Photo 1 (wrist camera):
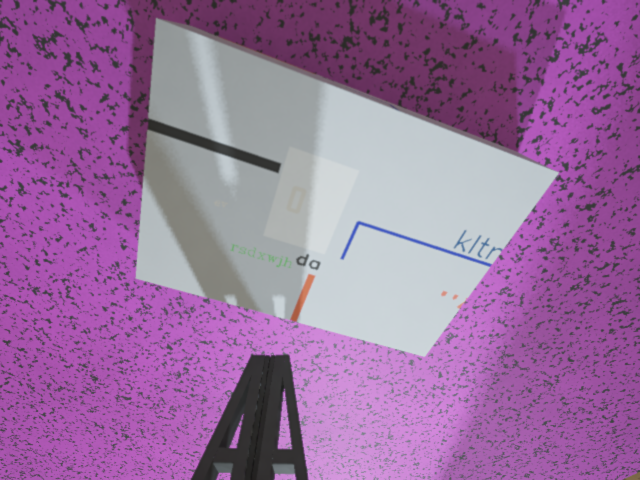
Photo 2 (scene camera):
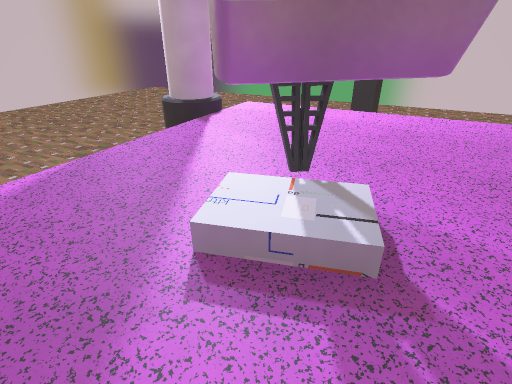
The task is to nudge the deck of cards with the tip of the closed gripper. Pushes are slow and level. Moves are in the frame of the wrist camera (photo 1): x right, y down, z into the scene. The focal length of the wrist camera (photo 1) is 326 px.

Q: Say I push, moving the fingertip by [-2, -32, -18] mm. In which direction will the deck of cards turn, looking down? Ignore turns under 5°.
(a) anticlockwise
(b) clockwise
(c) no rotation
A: b

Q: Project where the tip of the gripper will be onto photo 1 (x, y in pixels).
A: [255, 268]

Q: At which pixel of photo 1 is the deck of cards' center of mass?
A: [325, 216]
